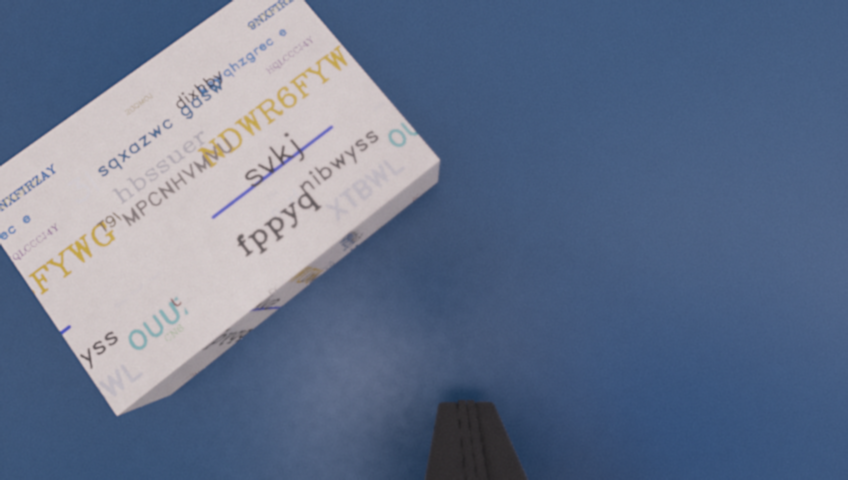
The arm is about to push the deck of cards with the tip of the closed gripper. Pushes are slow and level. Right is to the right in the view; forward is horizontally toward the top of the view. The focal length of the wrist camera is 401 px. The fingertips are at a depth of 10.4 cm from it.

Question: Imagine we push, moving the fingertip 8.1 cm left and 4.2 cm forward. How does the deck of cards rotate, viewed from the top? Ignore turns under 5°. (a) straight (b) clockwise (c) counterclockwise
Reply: b

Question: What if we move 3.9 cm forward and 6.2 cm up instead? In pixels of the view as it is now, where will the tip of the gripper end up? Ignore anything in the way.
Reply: (511, 221)

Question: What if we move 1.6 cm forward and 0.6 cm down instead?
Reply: (462, 349)
